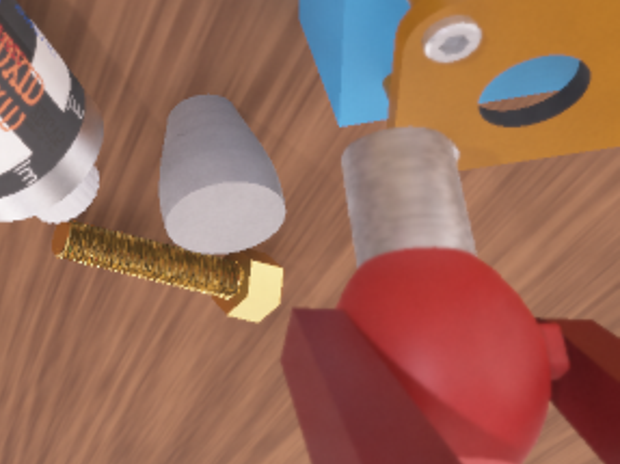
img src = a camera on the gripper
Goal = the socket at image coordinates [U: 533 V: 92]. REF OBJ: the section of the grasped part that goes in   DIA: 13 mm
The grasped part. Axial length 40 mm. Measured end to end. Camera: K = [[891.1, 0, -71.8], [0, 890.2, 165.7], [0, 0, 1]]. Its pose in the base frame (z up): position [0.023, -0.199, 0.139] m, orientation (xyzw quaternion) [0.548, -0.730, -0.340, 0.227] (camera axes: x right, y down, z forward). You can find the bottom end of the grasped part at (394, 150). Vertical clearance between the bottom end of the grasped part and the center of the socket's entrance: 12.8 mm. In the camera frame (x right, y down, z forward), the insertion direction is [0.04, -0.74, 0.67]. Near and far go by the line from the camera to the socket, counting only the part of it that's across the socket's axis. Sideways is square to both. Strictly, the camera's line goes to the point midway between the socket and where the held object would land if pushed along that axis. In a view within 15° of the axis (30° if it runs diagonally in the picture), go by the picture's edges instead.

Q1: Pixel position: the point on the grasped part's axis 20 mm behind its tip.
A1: (421, 296)

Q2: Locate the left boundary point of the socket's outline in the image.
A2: (479, 113)

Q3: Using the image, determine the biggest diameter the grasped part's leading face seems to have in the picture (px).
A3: 106

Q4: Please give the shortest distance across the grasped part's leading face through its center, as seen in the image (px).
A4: 44

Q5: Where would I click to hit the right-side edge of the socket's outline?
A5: (589, 70)

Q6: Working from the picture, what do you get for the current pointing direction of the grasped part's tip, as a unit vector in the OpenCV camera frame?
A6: [0.08, -0.88, 0.46]

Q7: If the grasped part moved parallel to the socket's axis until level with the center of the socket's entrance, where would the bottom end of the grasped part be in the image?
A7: (366, 83)

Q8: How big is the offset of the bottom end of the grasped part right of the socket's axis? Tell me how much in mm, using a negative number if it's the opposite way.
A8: -17.7

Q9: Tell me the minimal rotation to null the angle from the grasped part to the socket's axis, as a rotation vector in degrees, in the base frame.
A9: [6, 13, 0]

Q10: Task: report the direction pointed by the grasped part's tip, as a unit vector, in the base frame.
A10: [0.22, -0.11, -0.97]

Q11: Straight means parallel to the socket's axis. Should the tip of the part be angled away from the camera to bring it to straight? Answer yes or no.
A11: yes

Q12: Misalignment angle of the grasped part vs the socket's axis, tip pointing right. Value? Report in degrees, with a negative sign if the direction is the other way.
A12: 11

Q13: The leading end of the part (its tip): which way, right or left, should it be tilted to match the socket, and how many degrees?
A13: Left, 11°

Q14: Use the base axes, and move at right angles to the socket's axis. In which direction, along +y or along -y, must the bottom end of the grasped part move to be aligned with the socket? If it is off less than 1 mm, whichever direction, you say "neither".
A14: -y

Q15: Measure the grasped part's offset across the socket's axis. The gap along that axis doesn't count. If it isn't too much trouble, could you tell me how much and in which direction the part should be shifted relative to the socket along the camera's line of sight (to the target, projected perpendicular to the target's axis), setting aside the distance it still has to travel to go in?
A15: 15.3 mm away from the camera

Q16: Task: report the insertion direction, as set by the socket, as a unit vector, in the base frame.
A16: [0.00, 0.00, -1.00]
